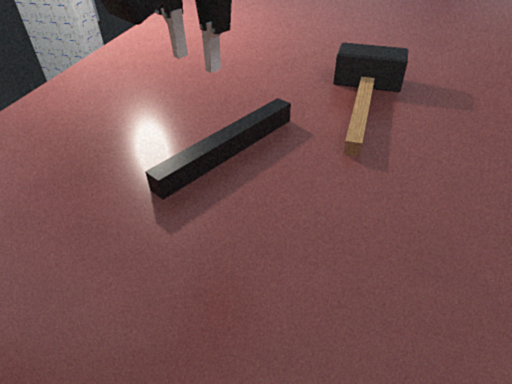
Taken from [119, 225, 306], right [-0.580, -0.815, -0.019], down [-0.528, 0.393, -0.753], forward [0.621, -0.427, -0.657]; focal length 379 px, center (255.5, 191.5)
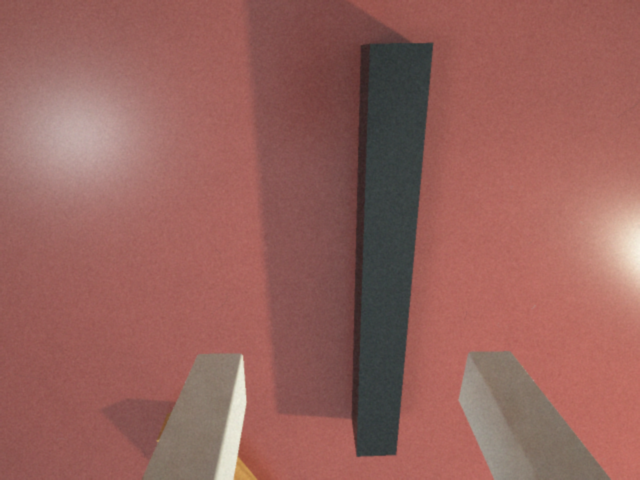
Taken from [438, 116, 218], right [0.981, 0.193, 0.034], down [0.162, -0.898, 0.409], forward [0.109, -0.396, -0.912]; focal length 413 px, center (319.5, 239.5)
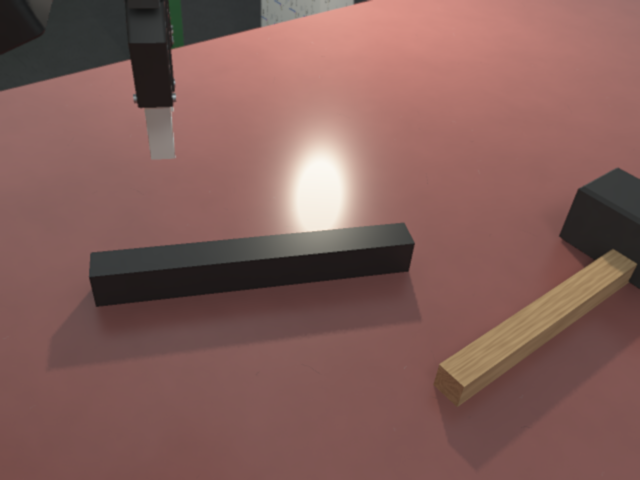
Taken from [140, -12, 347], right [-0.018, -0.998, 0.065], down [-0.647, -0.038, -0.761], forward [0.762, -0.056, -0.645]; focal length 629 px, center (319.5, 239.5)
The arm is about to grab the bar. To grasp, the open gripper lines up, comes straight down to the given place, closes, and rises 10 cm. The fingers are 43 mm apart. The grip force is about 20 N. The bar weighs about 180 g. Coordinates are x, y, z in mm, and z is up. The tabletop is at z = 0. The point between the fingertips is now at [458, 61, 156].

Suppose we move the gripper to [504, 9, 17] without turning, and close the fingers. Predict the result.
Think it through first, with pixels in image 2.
Open fingertips: [348, 283] and [423, 283]
Their height above the table: 17 mm
Way in: clear.
The fingers overlap it by 14 mm from their tips.
Width at the pads: 26 mm
Once gripped, the pads press on it head-on.
Weight: about 180 g
Center of mass: [381, 282], 1 mm horizontally from the middle of where it's gripped
The pads can hold that.
Answer: It's held firmly, and lifts cleanly.

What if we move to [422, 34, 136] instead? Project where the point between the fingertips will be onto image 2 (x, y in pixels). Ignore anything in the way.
[188, 388]

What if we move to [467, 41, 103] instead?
[352, 315]
